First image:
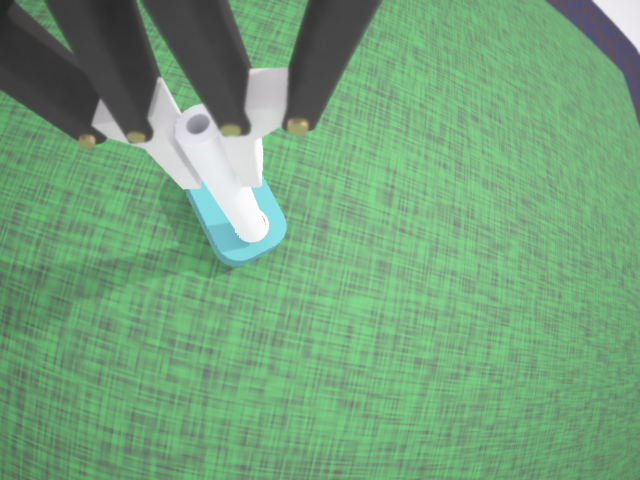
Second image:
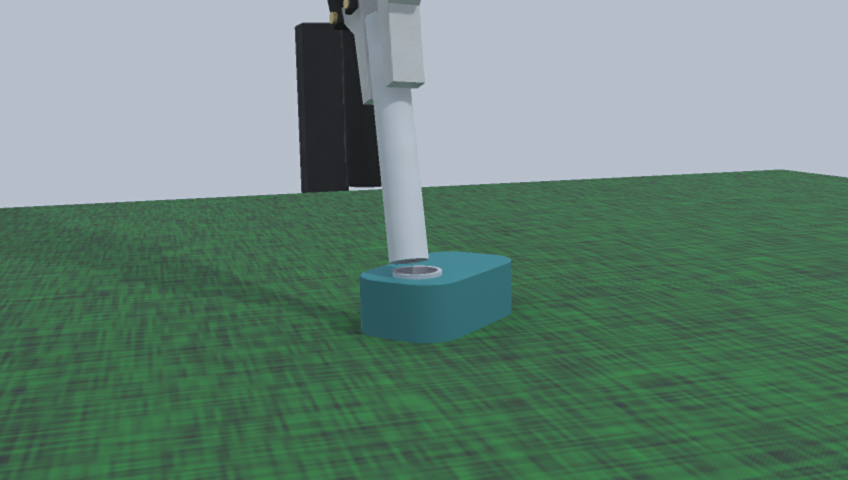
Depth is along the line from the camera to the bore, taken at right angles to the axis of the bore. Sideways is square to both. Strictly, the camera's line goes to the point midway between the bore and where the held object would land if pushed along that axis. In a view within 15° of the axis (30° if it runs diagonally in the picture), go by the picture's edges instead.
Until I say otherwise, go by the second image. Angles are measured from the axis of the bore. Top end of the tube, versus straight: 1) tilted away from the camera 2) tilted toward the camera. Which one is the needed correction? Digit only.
2

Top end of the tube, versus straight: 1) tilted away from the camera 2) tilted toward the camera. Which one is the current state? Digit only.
1

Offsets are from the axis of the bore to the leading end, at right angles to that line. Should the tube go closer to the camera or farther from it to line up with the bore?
Farther

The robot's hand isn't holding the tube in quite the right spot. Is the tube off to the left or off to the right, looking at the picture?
It's off to the left.

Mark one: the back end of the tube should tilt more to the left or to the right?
right
